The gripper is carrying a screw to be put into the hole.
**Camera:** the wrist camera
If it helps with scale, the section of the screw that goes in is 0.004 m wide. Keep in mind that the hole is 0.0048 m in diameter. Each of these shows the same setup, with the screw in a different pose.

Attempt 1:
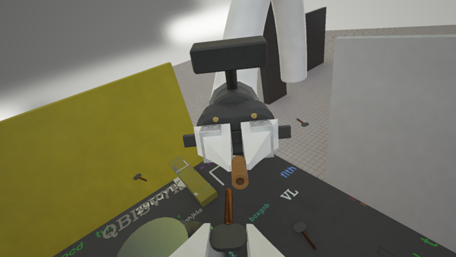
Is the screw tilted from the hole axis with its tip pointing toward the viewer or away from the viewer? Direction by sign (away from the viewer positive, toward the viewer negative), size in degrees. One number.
-6.6
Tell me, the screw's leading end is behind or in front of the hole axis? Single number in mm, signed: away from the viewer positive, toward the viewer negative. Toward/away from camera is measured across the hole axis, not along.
1.0
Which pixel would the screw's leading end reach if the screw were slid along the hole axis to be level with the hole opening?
(229, 183)

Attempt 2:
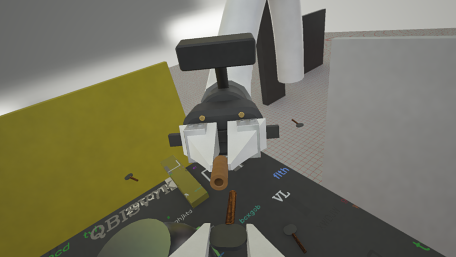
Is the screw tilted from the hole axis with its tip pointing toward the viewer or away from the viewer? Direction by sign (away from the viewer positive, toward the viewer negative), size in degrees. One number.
-3.8
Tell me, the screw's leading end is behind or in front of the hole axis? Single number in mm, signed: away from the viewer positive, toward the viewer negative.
4.8
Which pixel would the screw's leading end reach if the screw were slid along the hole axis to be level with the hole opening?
(232, 191)

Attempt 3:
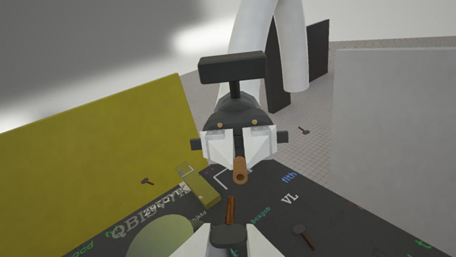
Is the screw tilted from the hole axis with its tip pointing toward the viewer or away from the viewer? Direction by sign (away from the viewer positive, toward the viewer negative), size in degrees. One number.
2.8
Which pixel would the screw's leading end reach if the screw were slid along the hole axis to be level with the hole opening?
(232, 177)

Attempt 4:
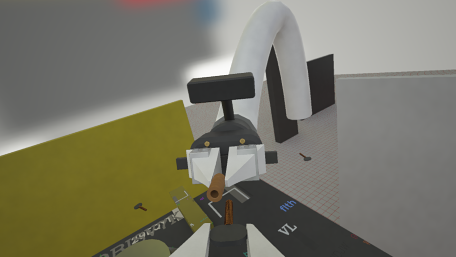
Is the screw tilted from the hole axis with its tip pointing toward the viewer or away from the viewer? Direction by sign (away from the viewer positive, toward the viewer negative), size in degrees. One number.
1.4
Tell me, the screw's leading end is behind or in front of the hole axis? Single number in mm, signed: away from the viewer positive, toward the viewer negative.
-2.9
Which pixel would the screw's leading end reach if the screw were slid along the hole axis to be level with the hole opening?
(230, 193)

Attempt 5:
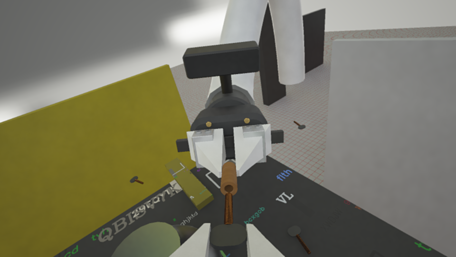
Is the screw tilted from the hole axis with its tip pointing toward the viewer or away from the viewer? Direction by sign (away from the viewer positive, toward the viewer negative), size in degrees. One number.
0.0
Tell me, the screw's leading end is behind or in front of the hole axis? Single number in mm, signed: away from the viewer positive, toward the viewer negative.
0.0
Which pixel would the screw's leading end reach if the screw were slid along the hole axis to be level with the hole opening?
(228, 189)

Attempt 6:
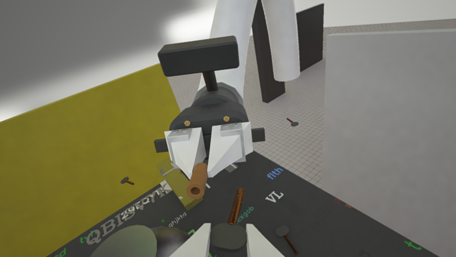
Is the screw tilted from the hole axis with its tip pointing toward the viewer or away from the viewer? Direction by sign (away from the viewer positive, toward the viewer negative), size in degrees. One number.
-9.5
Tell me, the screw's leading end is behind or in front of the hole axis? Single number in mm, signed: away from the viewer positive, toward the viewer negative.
-3.5
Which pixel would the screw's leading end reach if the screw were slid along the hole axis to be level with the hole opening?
(240, 190)

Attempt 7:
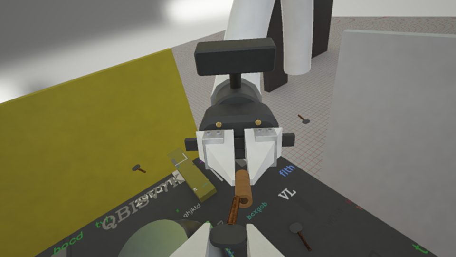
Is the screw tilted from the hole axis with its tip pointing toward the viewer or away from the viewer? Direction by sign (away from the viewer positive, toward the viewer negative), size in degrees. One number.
9.6
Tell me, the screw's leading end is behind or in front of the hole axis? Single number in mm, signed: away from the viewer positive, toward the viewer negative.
-4.3
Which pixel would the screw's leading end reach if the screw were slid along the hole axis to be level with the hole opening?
(236, 195)

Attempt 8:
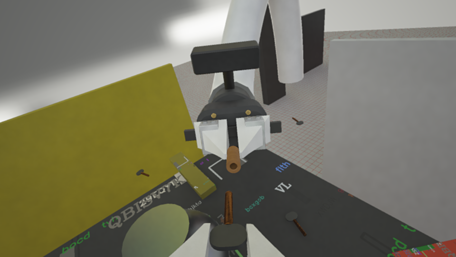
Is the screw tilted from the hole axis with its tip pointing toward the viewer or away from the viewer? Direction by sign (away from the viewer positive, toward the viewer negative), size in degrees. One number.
-2.1
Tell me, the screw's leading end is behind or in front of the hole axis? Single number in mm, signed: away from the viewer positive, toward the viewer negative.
1.7
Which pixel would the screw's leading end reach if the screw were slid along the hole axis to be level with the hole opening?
(229, 169)
